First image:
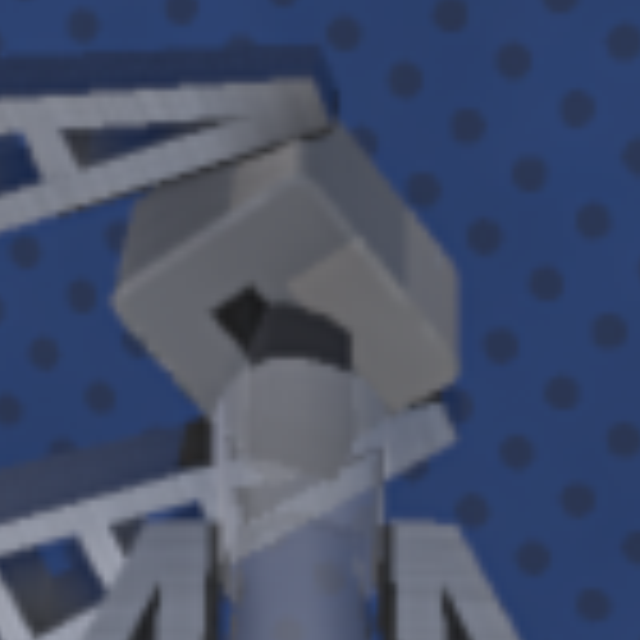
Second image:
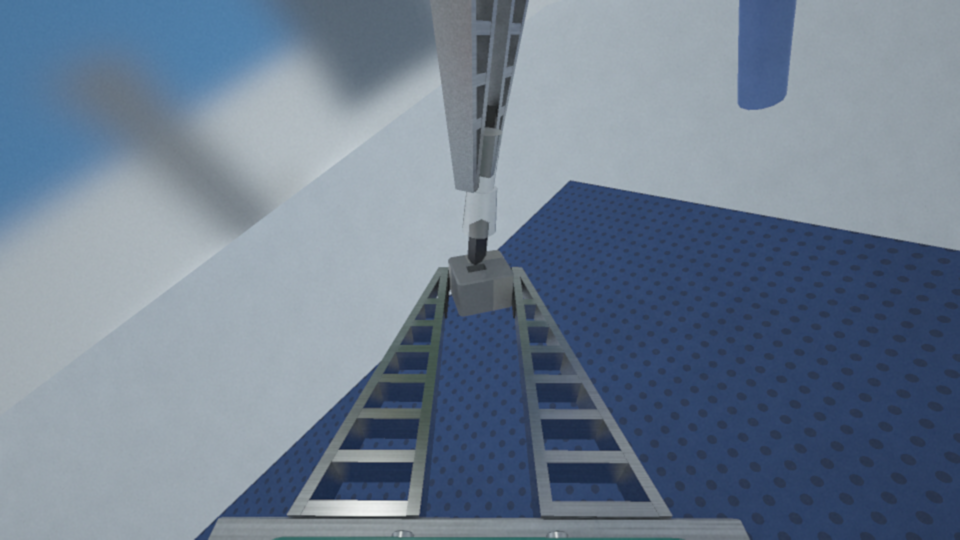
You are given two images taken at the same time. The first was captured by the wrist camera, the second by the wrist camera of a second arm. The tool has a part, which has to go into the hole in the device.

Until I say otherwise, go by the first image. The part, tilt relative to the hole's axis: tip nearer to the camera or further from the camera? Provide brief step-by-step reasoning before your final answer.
Tip at x=300, y=320
30 mm back along its center line: x=300, y=541
If it were straight, that would be at x=283, y=519
The difference has a component of 21.3 px further from the camera
At about 11.1 px/mm, that's 21.3 / 11.1 = 1.9 mm
Its rear end leans asin(1.9 / 30) = 4° that way, so its tip points nearer to the camera
=> Nearer

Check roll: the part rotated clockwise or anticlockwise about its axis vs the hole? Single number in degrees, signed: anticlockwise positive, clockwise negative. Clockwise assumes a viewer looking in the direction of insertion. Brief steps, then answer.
Across its tip, its midline runs from x=275, y=312 to x=325, y=328
Matched to the hole, that would run from x=284, y=302 to x=316, y=338
So it's rolled about 32° anticlockwise
=> 32

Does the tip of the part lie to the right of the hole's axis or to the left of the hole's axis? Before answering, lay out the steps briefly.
Tip at x=300, y=320, hole at x=258, y=331
Gap along the axis ≈ 0.4 mm
Pushed straight in, it lands at x=300, y=318
Its miss has a component of 40.4 px to the right
Scale that way ≈ 11.78 px/mm
Offset = 40.4 / 11.78 = 3.4 mm
=> Right

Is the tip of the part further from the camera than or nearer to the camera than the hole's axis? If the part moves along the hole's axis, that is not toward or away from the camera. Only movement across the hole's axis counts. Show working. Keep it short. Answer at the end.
The first image: tip at x=300, y=320, hole at x=258, y=331
The second image: tip at x=476, y=262, hole at x=476, y=268
Let g be the gap along the axis, d the offset away from the first image's camera, and s the offset to the right in the first image
s ≈ 3.4 mm
In the first image it looks -1.3 mm out along the axis: 0.5 g + 0.87 d - 0.01 s = -1.3
In the second image it looks 2.5 mm out along the axis: 0.82 g - 0.26 d + 0.51 s = 2.5
Solving: g = 0.4 mm, d = -1.7 mm
=> Nearer

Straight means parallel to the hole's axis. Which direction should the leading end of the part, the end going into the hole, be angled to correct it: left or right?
right

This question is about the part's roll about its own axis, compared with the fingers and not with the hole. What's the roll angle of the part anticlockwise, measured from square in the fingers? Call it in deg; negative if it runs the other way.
-21

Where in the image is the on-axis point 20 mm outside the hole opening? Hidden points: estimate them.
x=244, y=458

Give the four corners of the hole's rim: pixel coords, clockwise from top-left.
x=208, y=311, x=252, y=283, x=309, y=350, x=265, y=378

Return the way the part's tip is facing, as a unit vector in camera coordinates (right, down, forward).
[0.02, -0.61, 0.79]

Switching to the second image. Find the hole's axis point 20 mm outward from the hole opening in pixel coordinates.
x=475, y=225

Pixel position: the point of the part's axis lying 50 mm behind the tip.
x=485, y=142

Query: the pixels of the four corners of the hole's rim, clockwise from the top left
x=465, y=266, x=484, y=263, x=487, y=269, x=468, y=272

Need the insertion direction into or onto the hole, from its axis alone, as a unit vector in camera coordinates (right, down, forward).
[0.01, 0.82, 0.57]

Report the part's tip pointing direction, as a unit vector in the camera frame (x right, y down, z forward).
[-0.07, 0.82, 0.56]

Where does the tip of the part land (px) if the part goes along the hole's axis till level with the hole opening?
x=476, y=262
